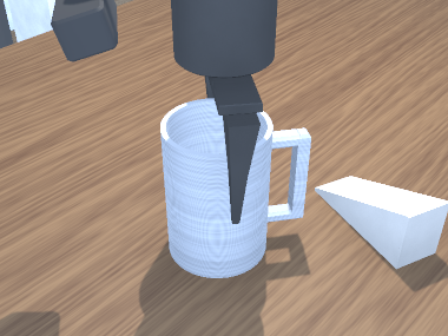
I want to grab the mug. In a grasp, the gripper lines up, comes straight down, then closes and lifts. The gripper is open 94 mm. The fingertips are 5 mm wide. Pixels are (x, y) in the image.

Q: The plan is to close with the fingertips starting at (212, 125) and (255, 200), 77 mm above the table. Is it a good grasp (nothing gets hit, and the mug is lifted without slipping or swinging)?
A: Yes
